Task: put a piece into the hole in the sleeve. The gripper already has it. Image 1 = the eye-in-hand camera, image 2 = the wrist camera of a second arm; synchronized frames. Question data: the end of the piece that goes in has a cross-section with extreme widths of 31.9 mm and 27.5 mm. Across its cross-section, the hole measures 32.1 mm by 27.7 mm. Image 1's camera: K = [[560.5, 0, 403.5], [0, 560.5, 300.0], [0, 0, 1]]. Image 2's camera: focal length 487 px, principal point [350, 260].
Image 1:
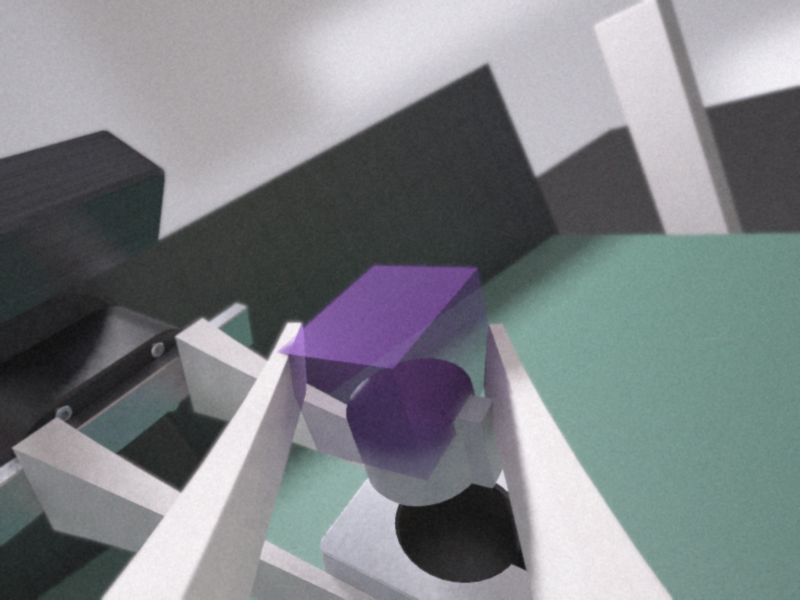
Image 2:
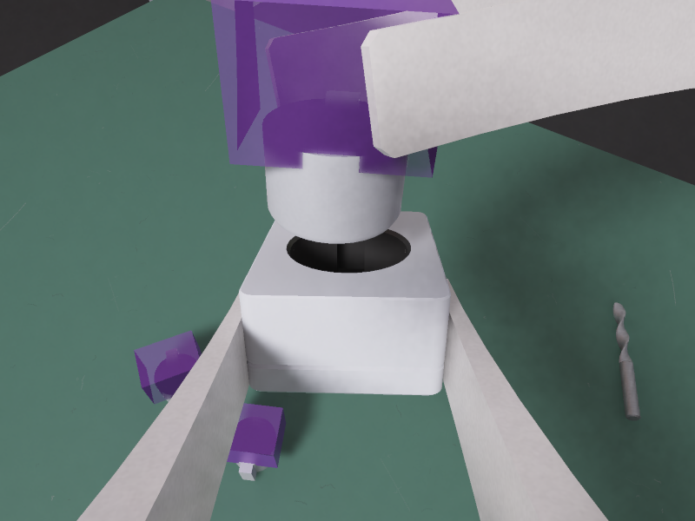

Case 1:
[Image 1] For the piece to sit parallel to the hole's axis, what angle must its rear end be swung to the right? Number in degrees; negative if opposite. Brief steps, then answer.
Leading end at [427, 459]
30 mm back along its center line: [394, 350]
If it were straight, that would be at [427, 351]
The difference has a component of 33.4 px to the left
At about 5.01 px/mm, that's 33.4 / 5.01 = 6.7 mm
Its rear end leans asin(6.7 / 30) = 13° that way, so its leading end points to the right
=> 13

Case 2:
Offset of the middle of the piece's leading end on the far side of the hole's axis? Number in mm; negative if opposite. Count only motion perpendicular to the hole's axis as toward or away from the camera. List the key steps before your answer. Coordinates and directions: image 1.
Image 1: leading end at [427, 459], hole at [459, 521]
Image 2: leading end at [334, 207], hole at [348, 245]
Let g be the gap along the axis, d the offset away from image 1's camera, and s the offset to the right in image 1
s ≈ -7.6 mm
In image 1 it looks 12.4 mm out along the axis: 0.61 g + 0.79 d + 0.04 s = 12.4
In image 2 it looks 8.0 mm out along the axis: 0.92 g - 0.15 d + 0.37 s = 8.0
Solving: g = 12.8 mm, d = 6.2 mm
=> 6.2

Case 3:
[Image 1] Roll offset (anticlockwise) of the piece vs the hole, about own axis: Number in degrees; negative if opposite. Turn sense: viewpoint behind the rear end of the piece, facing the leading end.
-1

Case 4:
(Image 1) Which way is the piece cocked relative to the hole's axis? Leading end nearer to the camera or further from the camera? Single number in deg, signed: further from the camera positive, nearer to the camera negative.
-2
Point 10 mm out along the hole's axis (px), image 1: [460, 491]
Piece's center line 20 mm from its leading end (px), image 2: [337, 113]
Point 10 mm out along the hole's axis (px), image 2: [348, 205]
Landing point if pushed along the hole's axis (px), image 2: [335, 262]
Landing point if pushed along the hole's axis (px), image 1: [427, 497]
